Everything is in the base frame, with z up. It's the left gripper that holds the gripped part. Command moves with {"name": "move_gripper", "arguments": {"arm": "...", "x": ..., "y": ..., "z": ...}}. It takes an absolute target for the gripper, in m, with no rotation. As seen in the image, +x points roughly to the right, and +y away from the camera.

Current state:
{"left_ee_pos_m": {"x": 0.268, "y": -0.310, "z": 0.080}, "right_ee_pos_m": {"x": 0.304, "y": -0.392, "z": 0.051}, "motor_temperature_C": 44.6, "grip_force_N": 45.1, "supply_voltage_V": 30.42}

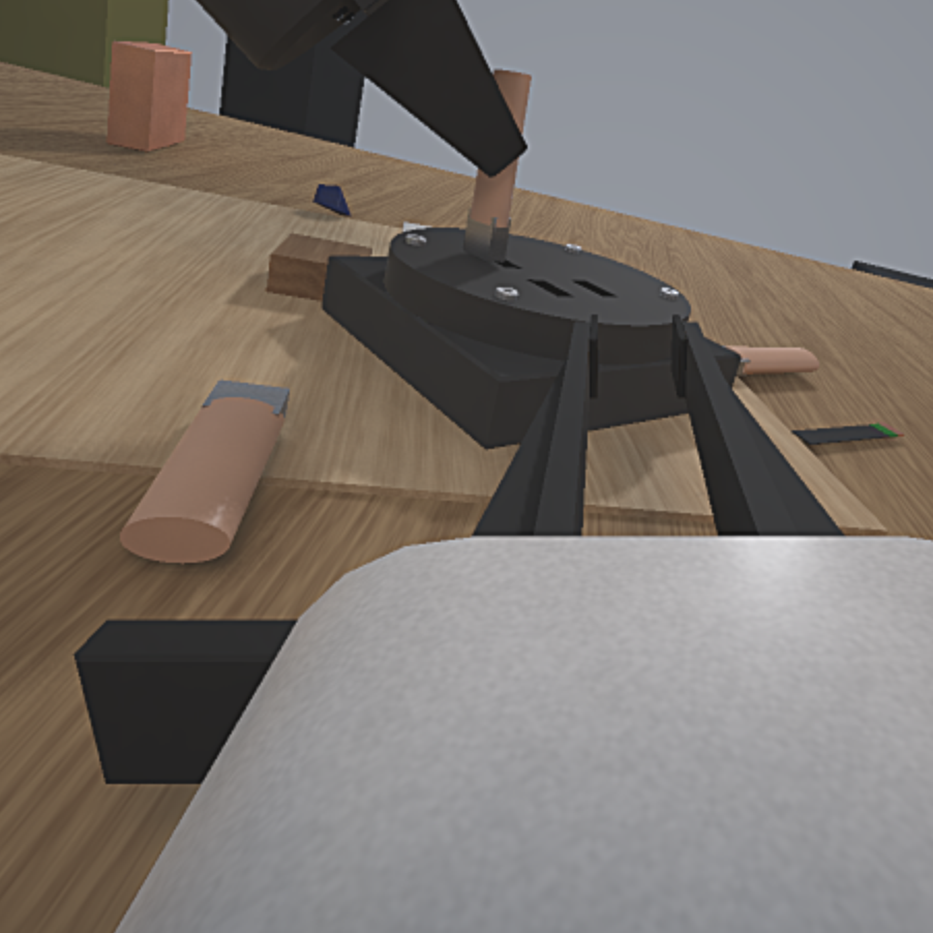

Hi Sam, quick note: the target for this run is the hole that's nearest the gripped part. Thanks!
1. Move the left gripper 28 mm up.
{"name": "move_gripper", "arguments": {"arm": "left", "x": 0.268, "y": -0.310, "z": 0.108}}
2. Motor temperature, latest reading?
44.6 C
